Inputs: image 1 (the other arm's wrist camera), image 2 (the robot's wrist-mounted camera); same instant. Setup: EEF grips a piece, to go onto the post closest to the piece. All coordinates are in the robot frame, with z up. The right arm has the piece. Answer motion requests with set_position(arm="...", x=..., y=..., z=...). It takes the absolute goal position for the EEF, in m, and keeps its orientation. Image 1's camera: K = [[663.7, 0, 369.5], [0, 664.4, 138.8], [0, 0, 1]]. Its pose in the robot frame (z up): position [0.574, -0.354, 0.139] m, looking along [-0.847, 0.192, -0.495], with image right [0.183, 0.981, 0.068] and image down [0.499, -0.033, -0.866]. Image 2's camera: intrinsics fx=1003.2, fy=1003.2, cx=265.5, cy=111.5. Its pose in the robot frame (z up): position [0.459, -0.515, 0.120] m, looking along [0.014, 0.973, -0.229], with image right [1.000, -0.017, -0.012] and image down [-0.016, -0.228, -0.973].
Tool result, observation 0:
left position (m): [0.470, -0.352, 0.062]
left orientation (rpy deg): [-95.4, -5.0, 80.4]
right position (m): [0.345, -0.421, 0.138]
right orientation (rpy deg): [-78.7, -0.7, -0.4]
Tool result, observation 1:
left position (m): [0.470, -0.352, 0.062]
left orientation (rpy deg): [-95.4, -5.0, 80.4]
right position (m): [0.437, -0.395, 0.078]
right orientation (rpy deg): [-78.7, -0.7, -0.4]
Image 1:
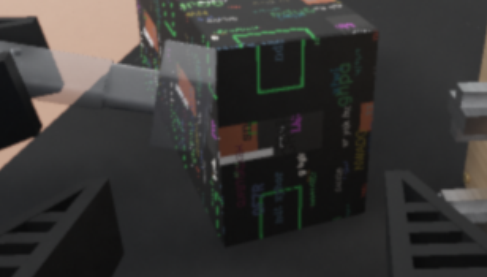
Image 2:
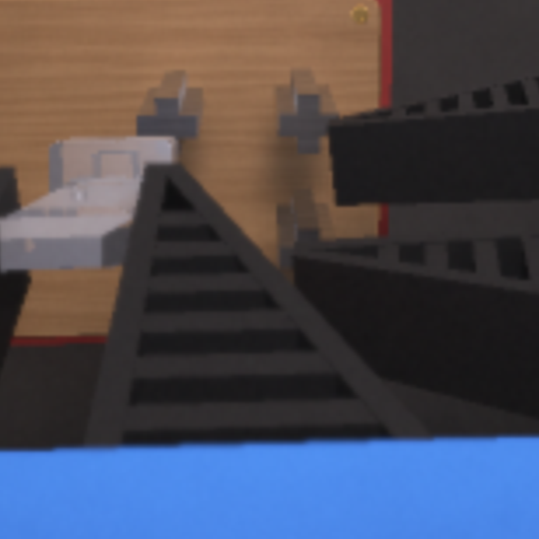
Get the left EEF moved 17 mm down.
set_position(arm="left", x=0.470, y=-0.352, z=0.045)
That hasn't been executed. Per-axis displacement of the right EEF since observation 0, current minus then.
[0.092, 0.026, -0.060]
